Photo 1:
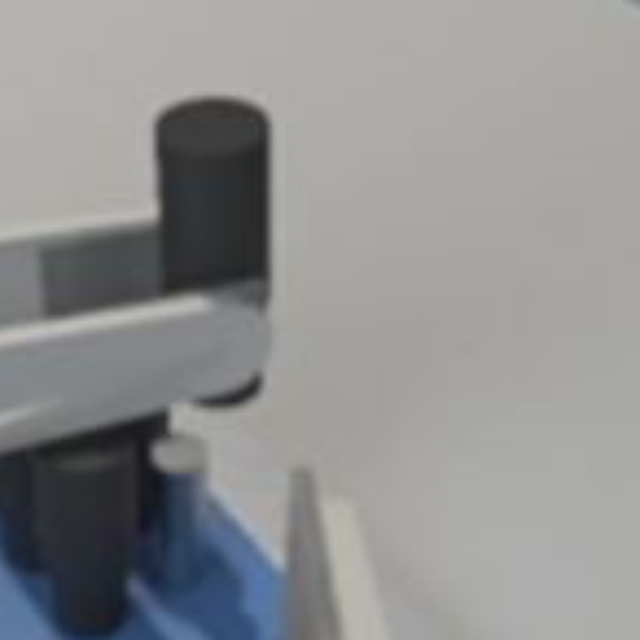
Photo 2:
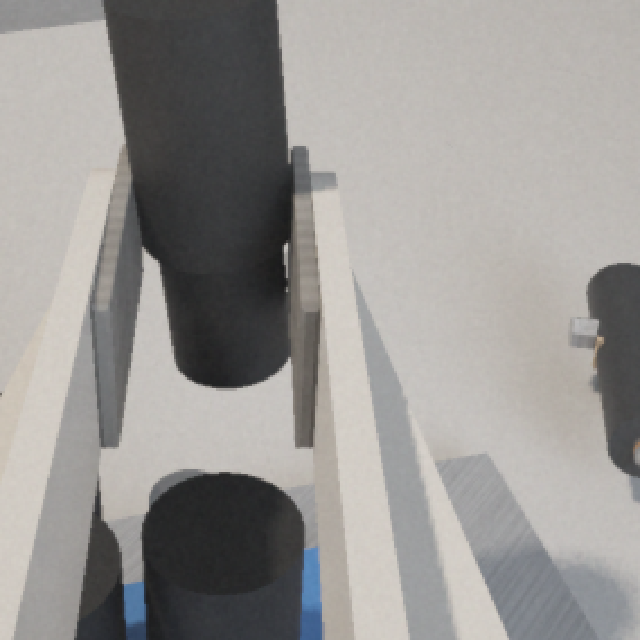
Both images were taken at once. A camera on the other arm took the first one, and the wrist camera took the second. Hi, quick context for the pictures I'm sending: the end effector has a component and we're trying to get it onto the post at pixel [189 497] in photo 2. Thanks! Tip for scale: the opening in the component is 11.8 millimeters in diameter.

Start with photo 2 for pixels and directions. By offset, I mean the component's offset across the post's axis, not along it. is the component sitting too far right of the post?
yes
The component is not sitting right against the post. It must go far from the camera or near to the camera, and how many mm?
Near to the camera, by 5.2 mm.
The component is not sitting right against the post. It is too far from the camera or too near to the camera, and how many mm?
Too far from the camera, by 5.2 mm.
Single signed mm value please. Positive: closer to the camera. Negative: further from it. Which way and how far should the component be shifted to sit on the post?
5.2
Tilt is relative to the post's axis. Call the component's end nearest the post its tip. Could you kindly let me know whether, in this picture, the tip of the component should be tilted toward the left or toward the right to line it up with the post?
The tip should be tilted toward the left.
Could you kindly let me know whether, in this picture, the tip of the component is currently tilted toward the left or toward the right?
The tip is tilted toward the right.
